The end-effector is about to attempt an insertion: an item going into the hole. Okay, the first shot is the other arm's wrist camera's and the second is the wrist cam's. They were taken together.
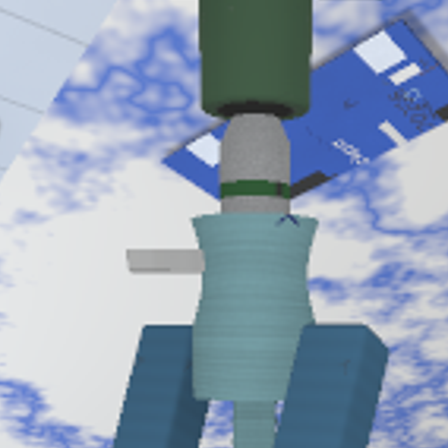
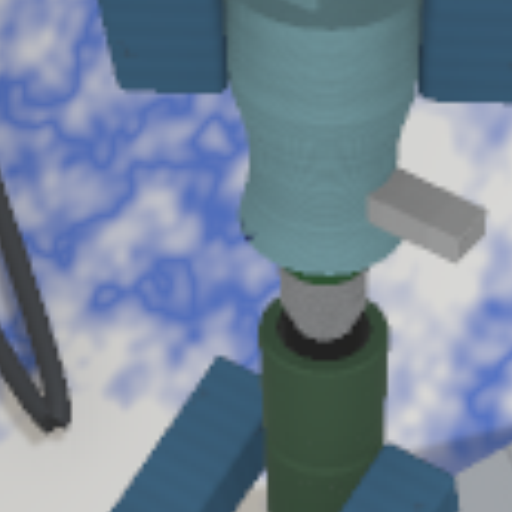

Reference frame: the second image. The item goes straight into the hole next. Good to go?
Yes. It's lined up and straight, so slide it straight in.
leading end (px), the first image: (255, 119)
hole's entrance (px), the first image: (255, 111)
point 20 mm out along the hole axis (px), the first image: (255, 271)
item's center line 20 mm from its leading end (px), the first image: (255, 278)
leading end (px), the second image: (323, 319)
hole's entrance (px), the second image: (323, 327)
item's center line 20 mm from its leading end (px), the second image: (323, 145)
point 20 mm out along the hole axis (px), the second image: (323, 154)
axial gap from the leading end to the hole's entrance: 1.0 mm
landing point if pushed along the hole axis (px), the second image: (323, 327)
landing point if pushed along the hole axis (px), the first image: (255, 111)
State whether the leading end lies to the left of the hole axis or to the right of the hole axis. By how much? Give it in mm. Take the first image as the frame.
0.0 mm
